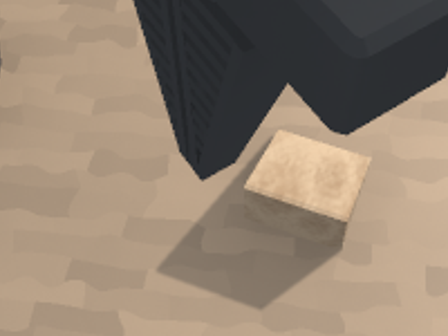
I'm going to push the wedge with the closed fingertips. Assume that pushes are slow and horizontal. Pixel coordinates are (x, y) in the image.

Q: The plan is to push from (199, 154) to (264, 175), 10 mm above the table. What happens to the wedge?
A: It slides along with almost no turn.
